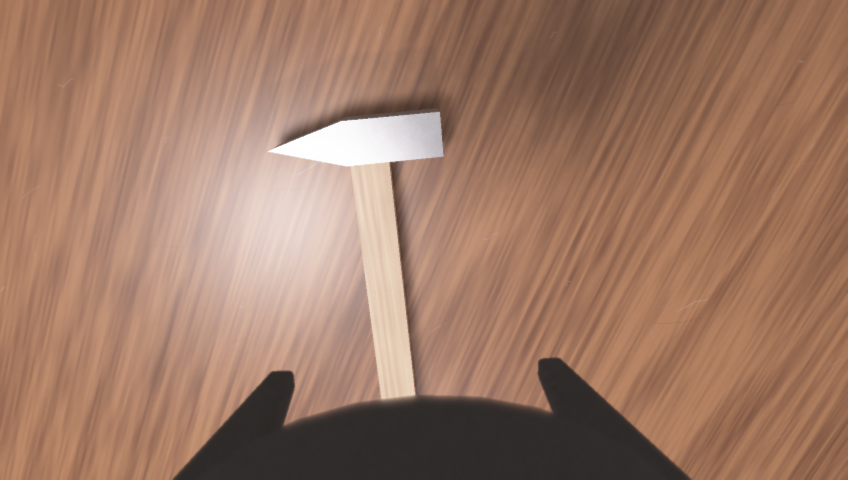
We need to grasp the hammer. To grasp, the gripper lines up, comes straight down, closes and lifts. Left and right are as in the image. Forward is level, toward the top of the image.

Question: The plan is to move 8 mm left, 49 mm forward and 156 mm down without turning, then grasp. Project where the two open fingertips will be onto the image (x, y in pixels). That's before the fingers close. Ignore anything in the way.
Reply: [329, 125] and [458, 120]

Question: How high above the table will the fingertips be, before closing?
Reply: 8 mm

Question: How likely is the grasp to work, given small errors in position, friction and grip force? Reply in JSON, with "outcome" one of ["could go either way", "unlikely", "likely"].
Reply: {"outcome": "unlikely"}

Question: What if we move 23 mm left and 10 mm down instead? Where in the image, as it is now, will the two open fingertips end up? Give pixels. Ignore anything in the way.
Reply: [217, 361] and [448, 350]

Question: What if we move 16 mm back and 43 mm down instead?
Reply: [320, 353] and [506, 345]
